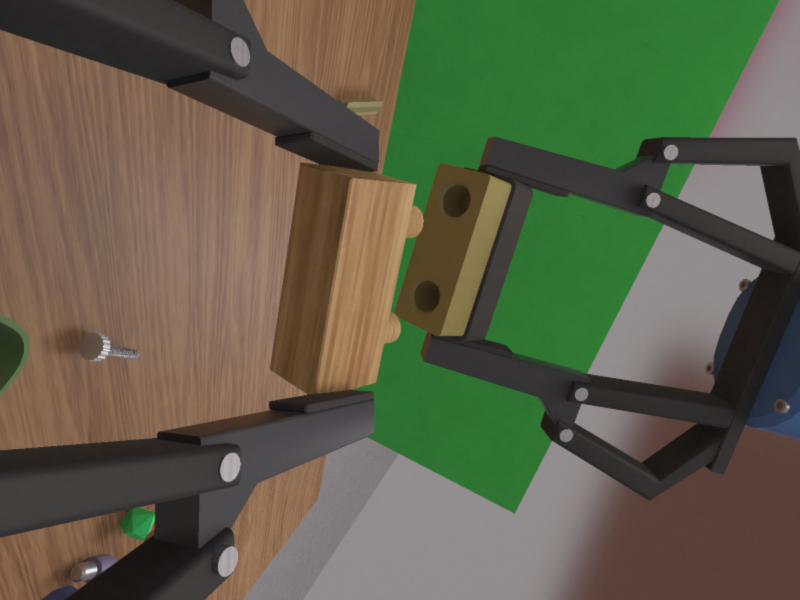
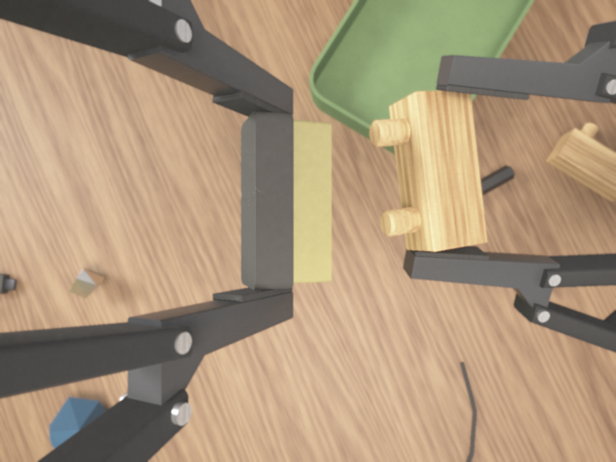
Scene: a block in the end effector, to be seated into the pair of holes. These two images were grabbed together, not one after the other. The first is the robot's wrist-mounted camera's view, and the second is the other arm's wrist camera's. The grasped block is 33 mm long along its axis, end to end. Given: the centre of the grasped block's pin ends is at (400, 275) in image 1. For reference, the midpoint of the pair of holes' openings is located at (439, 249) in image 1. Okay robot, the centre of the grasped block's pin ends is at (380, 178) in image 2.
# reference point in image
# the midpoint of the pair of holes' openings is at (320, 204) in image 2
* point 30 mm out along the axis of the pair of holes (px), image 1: (372, 235)
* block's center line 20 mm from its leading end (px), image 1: (347, 279)
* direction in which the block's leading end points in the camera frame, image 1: [0.64, -0.09, 0.76]
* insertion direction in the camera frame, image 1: [0.62, 0.04, 0.79]
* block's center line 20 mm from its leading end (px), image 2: (431, 173)
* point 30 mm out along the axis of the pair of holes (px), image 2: (401, 206)
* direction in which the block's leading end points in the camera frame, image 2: [-0.94, 0.14, -0.32]
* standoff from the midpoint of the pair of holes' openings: 20 mm
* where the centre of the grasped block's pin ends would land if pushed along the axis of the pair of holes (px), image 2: (325, 176)
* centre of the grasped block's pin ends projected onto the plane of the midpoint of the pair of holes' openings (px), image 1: (442, 280)
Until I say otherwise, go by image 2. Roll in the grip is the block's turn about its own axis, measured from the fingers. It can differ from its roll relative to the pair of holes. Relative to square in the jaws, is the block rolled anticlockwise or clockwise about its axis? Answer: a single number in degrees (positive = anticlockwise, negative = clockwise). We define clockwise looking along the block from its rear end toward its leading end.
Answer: -20
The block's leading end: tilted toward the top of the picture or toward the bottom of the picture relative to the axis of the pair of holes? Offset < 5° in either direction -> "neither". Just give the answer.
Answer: down
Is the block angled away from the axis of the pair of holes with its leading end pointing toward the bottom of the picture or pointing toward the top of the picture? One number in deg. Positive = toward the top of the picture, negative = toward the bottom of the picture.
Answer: -8
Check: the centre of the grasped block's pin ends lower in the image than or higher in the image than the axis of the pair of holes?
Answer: higher
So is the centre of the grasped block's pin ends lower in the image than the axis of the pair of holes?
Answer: no
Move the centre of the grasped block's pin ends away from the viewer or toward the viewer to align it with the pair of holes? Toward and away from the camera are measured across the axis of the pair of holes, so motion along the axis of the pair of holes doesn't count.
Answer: away
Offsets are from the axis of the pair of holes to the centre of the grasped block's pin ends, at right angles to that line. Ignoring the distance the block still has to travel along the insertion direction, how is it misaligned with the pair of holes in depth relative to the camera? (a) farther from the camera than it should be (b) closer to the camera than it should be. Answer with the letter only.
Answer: b
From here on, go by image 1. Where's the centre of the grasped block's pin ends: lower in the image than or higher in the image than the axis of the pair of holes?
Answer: lower
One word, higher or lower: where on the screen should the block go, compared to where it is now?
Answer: higher
